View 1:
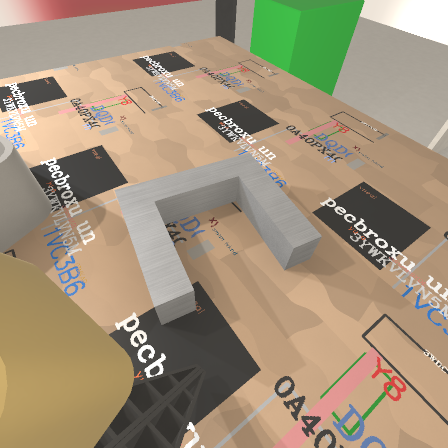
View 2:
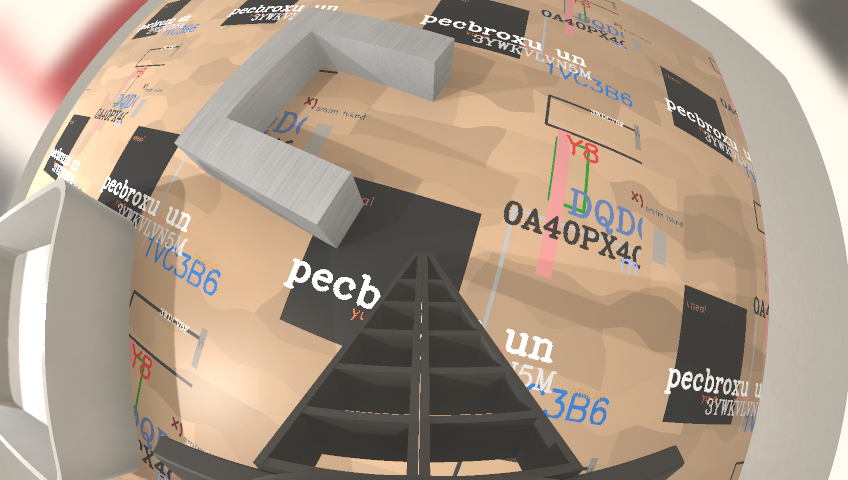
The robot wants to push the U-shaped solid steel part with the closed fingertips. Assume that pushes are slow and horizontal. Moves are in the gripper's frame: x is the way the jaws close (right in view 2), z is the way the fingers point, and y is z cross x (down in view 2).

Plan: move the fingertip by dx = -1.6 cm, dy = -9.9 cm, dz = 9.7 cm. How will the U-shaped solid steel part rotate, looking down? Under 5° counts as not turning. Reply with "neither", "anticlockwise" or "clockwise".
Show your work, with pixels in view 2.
The push goes from (422, 263) to (401, 52).
In view 2, it goes mostly up.
The center of mass is at (300, 94). Projected to the push's height, it's at (303, 101).
The push's line passes right of the center of mass.
Pushing up, right of the center of mass, turns it counterclockwise.
Answer: anticlockwise
